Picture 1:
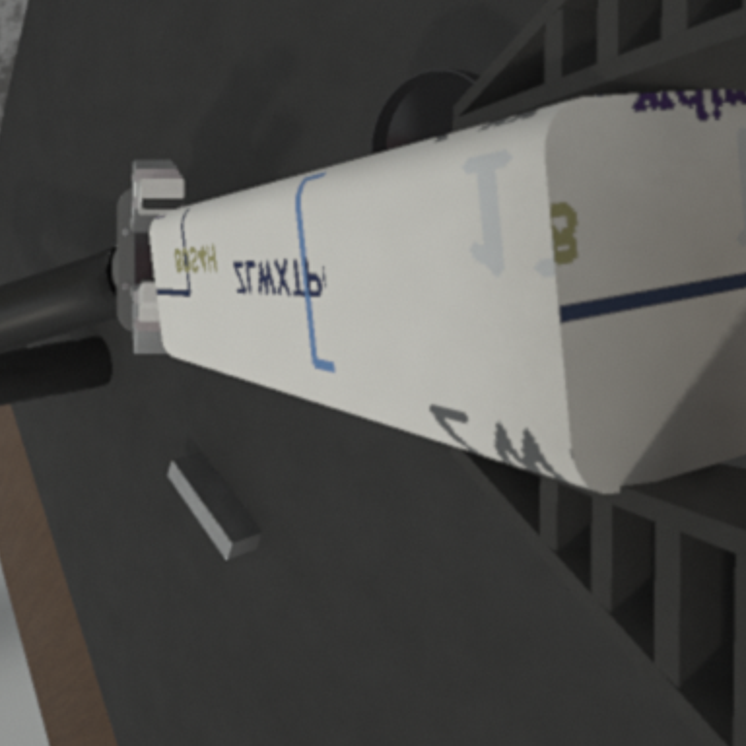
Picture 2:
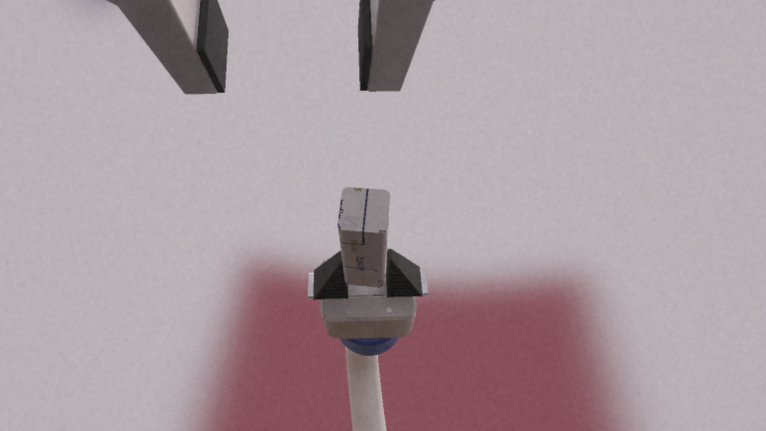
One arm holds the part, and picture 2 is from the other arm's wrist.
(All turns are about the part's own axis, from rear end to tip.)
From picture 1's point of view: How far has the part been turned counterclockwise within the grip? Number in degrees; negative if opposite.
7

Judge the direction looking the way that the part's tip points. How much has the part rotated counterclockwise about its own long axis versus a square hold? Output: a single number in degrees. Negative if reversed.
7

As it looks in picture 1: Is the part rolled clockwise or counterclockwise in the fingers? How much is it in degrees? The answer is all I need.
7° counterclockwise

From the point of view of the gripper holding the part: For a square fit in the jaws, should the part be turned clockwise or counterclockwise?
clockwise
